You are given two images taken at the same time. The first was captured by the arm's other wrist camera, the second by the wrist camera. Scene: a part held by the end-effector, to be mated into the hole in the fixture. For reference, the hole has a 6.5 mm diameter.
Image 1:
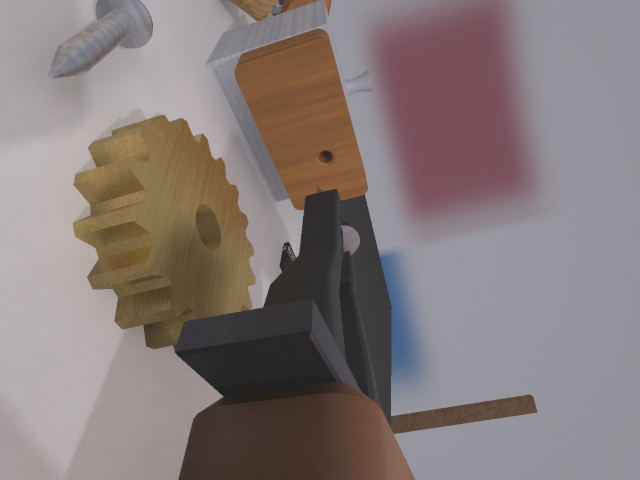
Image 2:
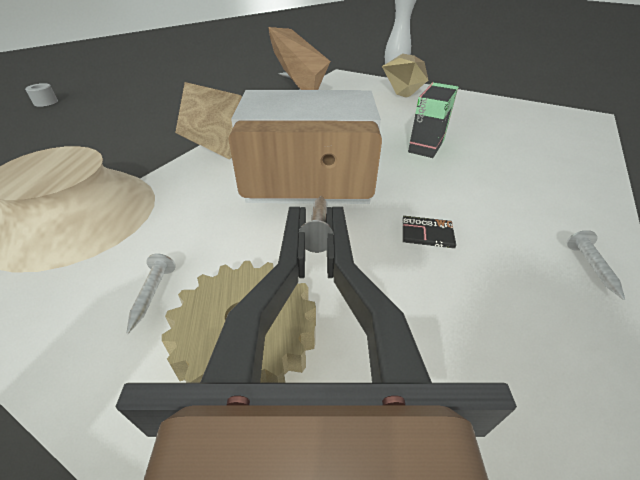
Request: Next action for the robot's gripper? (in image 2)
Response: Tilt the part's back end 2.7 degrees right and 12.1 degrees away from the camera, pivoting on its leading end. Shift the part 3.8 mm right and 3.1 mm towards the camera. Then guide it straight in.
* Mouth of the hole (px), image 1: (325, 158)
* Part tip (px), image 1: (317, 188)
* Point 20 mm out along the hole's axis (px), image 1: (326, 183)
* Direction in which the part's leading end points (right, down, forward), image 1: [-0.22, -0.57, 0.79]
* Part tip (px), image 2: (321, 196)
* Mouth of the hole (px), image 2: (328, 161)
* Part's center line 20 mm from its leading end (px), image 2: (319, 215)
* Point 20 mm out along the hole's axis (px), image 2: (329, 182)
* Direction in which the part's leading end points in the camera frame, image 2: [0.07, -0.49, 0.87]
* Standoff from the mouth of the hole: 27.1 mm
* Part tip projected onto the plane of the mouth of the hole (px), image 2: (321, 166)
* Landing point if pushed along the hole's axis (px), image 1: (316, 153)
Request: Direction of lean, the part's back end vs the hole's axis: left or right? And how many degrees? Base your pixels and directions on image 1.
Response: Unclear from this view: somewhere between 2.0 degrees right and 36.0 degrees right. I'd look again from closer, or from another side.
